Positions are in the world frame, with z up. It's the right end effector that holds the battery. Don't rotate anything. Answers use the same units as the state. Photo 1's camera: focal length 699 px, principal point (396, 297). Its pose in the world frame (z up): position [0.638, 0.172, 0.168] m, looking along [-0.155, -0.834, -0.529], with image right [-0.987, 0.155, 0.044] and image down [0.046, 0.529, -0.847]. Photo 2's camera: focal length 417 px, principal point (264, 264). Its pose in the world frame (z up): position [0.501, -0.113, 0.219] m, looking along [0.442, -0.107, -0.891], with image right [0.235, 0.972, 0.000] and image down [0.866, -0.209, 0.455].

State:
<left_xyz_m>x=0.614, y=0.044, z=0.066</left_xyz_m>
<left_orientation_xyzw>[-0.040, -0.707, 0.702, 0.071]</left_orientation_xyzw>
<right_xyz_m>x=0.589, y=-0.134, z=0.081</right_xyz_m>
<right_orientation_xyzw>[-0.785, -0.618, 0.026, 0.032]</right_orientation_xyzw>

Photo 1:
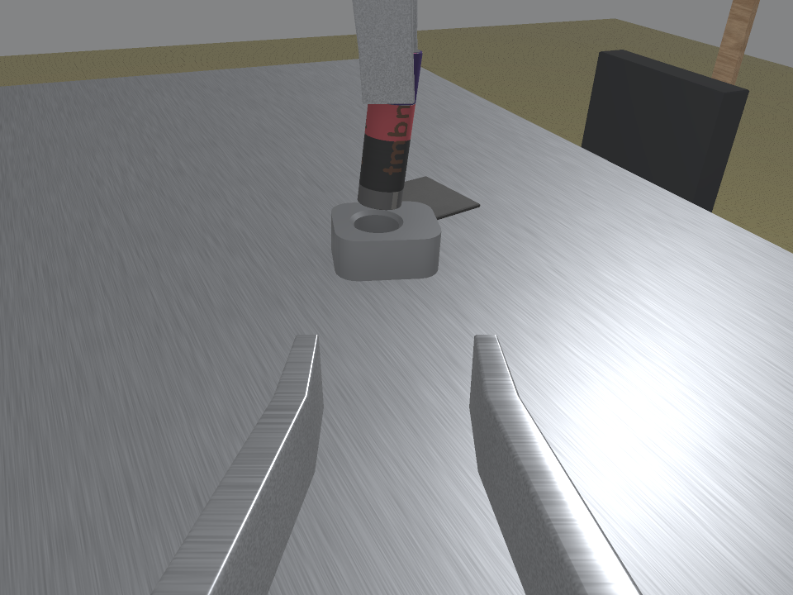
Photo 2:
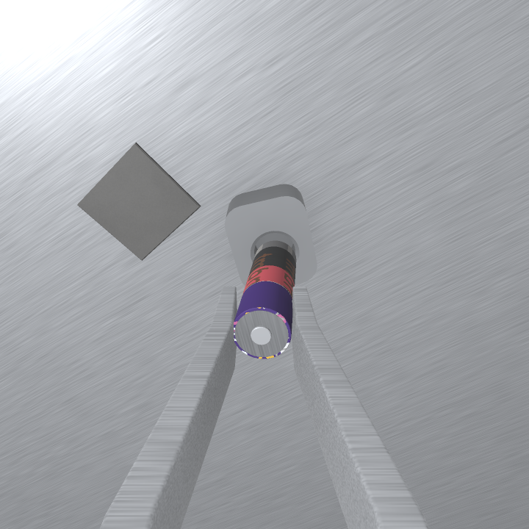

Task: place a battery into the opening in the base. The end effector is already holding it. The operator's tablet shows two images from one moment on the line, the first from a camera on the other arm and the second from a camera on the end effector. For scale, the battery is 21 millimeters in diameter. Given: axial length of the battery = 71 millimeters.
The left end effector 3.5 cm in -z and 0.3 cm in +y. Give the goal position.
x=0.614, y=0.047, z=0.031
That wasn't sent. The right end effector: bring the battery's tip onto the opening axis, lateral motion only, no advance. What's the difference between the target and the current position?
x=0.001, y=0.000, z=0.000
